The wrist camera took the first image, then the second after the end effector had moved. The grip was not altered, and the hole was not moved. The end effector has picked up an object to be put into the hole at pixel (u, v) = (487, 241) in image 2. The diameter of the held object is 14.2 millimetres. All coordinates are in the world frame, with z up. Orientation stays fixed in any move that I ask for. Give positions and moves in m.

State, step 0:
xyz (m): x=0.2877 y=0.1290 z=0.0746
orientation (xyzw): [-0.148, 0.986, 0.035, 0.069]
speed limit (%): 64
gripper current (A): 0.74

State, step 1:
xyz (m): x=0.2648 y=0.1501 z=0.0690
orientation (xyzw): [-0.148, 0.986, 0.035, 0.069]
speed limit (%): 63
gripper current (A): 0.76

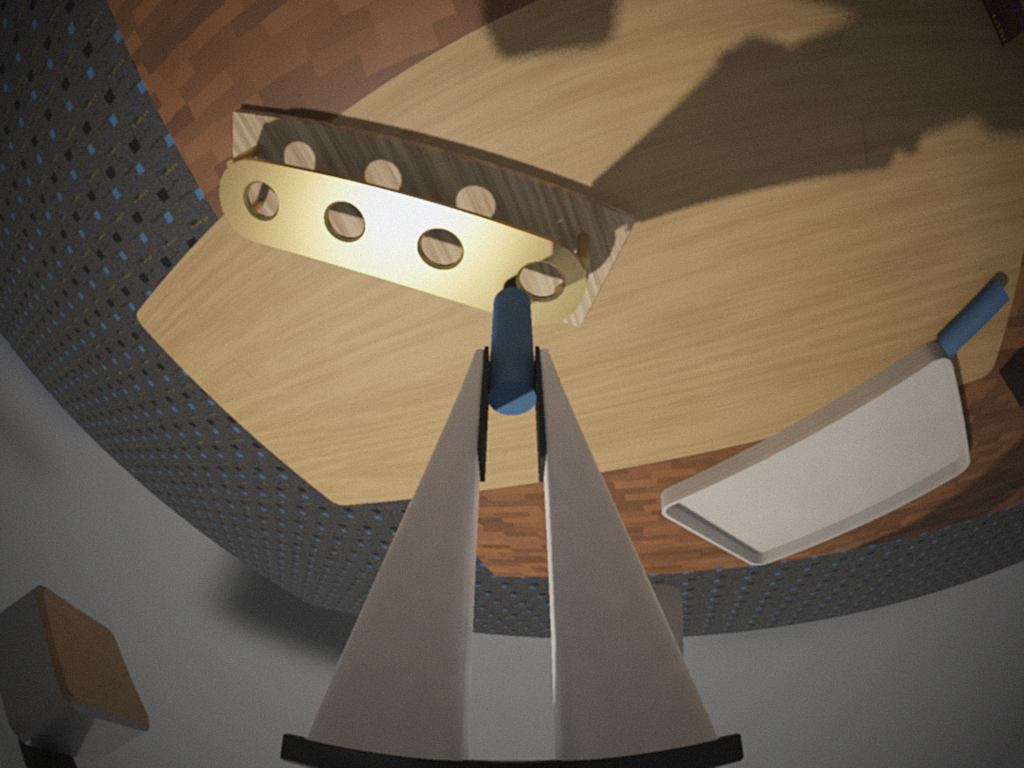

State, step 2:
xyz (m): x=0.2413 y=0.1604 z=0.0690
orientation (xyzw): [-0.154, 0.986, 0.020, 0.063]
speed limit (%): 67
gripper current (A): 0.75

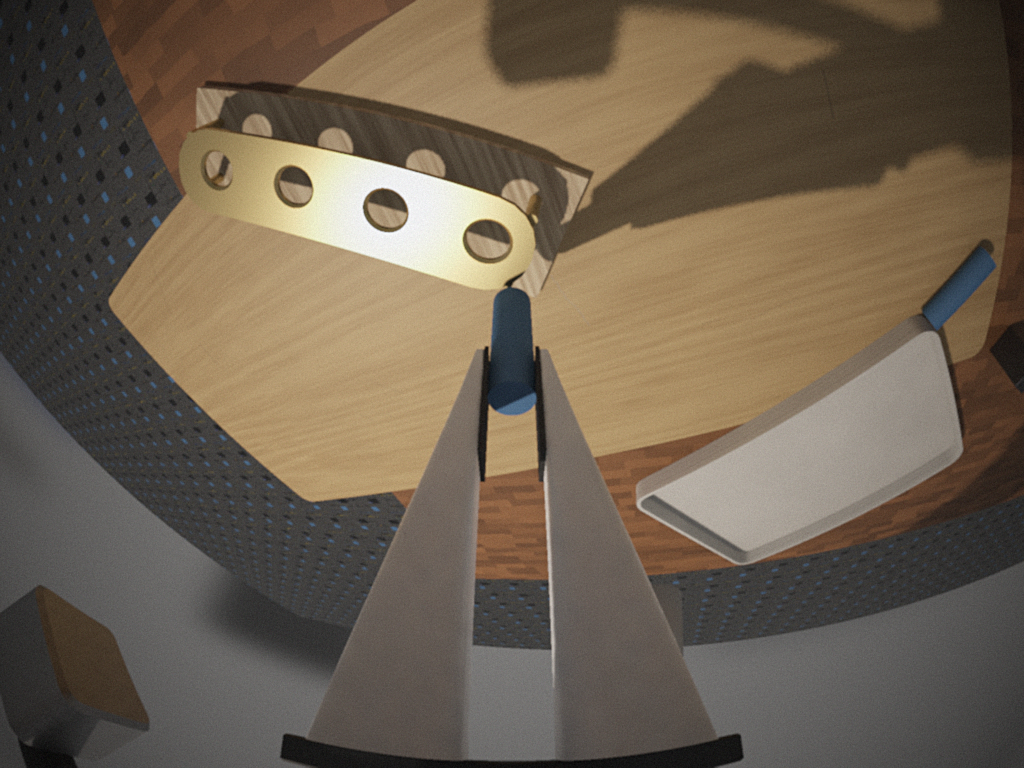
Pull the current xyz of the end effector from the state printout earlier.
x=0.2413 y=0.1604 z=0.0690
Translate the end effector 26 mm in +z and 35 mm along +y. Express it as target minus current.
x=0.0000 y=0.0350 z=0.0260
